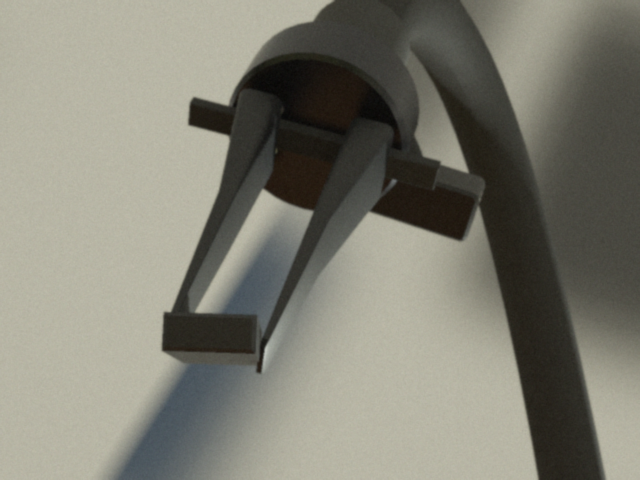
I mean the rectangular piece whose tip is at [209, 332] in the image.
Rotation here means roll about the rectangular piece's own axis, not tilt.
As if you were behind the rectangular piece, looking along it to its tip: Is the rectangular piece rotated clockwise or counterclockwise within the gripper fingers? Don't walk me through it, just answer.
clockwise
